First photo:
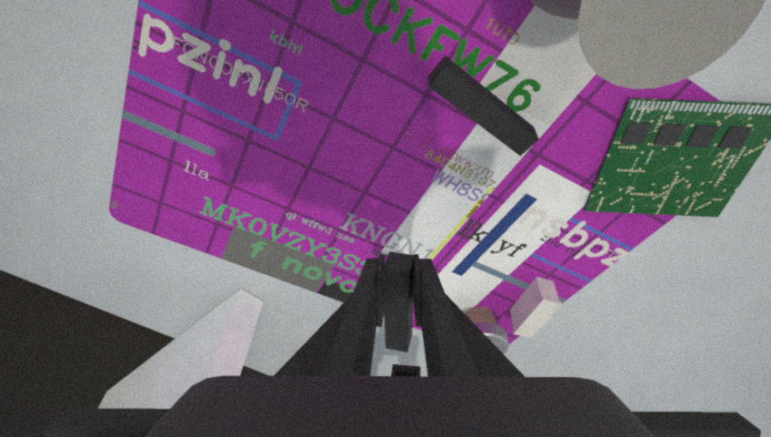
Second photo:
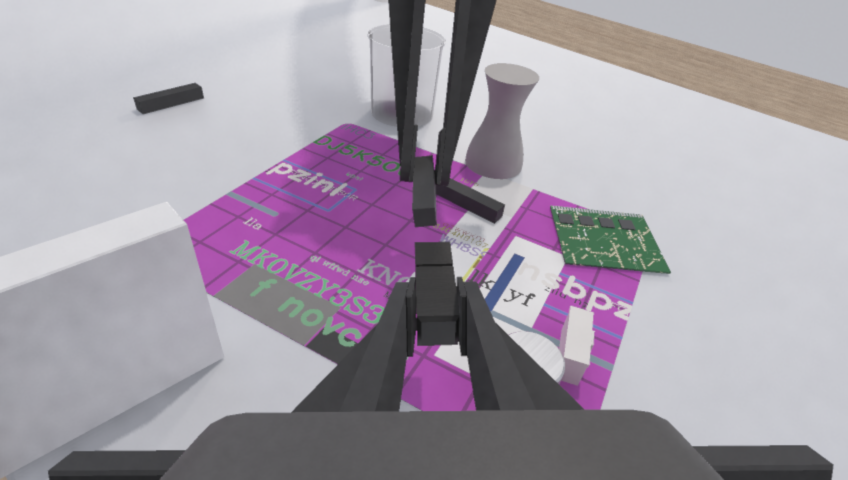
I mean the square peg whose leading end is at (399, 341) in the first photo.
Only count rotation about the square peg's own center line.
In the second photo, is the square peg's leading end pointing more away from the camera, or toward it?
Toward
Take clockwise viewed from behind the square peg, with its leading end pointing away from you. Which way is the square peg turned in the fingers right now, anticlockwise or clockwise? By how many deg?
13 degrees clockwise
